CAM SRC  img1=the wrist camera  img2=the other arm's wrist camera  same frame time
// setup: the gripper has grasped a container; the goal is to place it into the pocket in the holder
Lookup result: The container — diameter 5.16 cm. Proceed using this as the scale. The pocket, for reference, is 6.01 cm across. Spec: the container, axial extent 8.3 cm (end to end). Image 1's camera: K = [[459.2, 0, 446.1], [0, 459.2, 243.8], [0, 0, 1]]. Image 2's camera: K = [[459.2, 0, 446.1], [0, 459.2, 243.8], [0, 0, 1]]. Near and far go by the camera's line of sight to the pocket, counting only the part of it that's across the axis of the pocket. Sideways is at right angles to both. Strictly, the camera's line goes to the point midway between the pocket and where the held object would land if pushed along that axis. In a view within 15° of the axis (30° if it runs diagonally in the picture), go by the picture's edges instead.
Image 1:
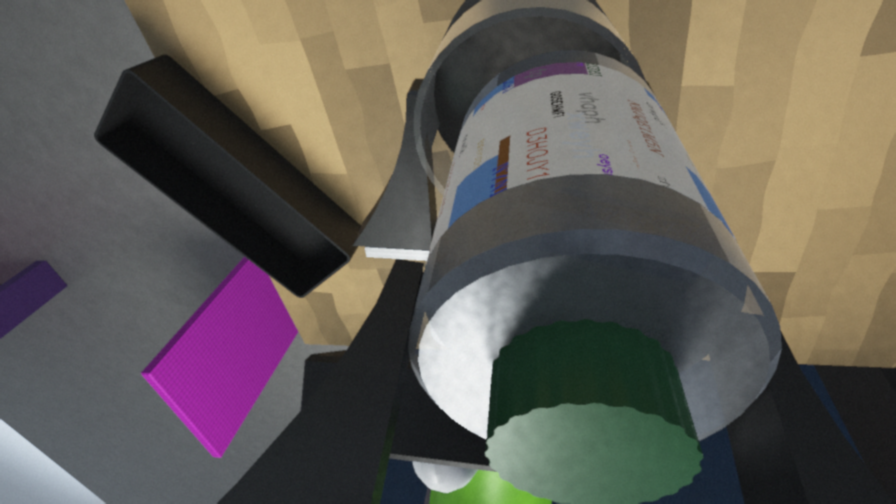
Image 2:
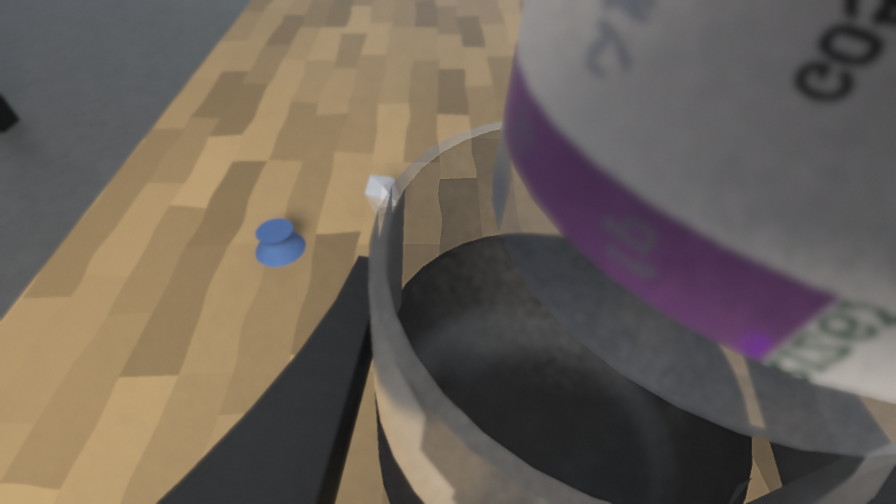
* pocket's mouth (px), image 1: (527, 134)
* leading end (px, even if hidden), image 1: (556, 149)
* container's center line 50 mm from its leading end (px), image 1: (570, 280)
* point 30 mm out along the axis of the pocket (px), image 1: (529, 191)
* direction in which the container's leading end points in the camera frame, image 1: [0.14, -0.63, 0.77]
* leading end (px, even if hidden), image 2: (712, 225)
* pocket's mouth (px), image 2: (620, 254)
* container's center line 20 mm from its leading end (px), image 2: (834, 56)
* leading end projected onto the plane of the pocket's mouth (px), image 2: (681, 268)
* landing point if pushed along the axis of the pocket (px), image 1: (555, 137)

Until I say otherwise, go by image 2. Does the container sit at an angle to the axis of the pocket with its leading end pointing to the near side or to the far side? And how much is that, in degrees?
far side, 1°

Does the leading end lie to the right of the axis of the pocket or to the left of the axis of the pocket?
right

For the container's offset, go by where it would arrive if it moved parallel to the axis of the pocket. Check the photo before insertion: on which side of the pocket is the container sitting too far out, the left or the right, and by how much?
The right, 7 mm

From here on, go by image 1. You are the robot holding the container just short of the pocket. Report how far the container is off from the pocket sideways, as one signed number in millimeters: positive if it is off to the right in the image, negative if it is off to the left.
+7 mm
